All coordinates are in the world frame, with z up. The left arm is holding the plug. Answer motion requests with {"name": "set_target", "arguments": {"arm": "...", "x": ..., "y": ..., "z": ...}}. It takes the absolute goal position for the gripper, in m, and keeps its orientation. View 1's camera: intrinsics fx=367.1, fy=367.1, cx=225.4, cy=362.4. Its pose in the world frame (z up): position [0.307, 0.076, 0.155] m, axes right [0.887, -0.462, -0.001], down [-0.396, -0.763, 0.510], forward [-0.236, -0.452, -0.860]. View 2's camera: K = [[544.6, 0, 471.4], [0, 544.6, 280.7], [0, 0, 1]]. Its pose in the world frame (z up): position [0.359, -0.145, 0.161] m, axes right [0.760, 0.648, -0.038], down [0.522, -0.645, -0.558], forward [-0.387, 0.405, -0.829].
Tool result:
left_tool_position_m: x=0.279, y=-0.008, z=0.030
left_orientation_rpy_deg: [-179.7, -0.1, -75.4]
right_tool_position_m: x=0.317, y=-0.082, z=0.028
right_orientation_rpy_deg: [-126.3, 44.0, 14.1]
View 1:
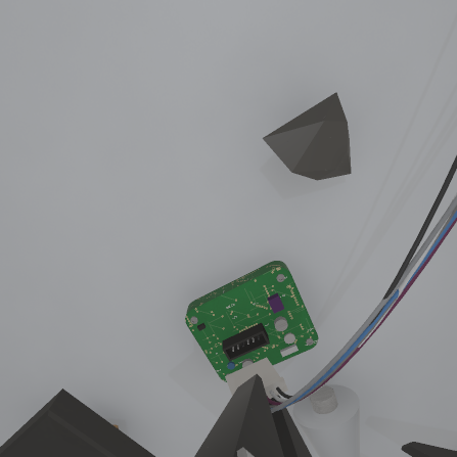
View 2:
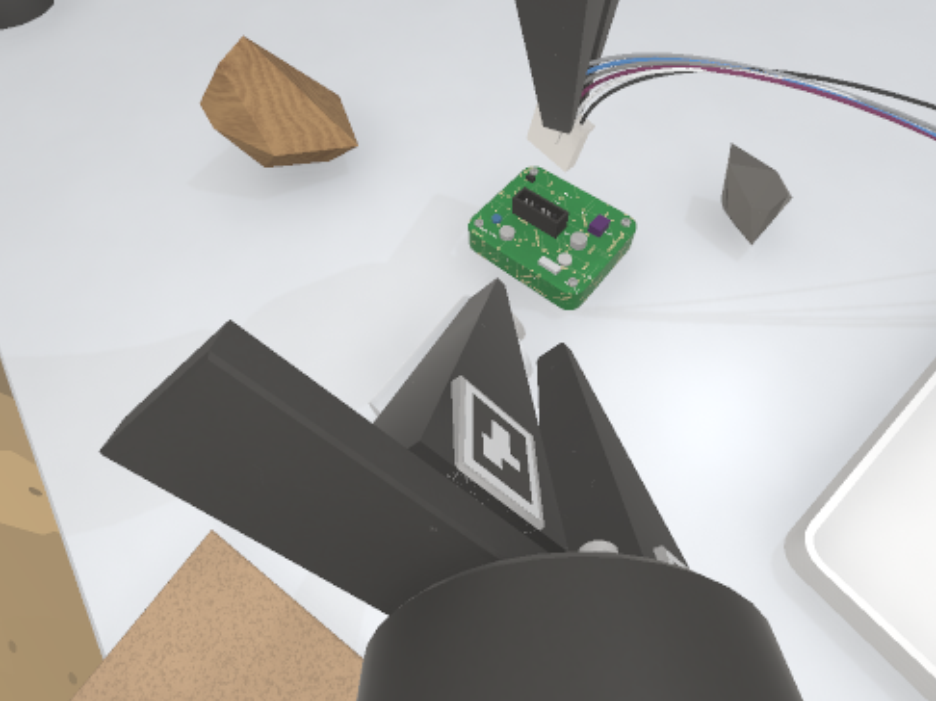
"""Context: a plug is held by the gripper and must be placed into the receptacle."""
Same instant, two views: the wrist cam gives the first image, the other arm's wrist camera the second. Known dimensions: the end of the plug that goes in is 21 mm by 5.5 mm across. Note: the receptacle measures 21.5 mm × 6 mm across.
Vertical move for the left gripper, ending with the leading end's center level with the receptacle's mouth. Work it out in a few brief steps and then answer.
Now at x=0.279, y=-0.008, z=0.030
Move by x=0.000, y=0.000, z=-0.029
x: 0.279 + 0.000 = 0.279
y: -0.008 + 0.000 = -0.008
z: 0.030 - 0.029 = 0.001
Answer: {"name": "set_target", "arguments": {"arm": "left", "x": 0.279, "y": -0.008, "z": 0.001}}
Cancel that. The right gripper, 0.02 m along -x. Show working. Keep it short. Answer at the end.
Now at x=0.317, y=-0.082, z=0.028
Move by x=-0.020, y=0.000, z=0.000
x: 0.317 - 0.020 = 0.297
y: -0.082 + 0.000 = -0.082
z: 0.028 + 0.000 = 0.028
Answer: {"name": "set_target", "arguments": {"arm": "right", "x": 0.297, "y": -0.082, "z": 0.028}}
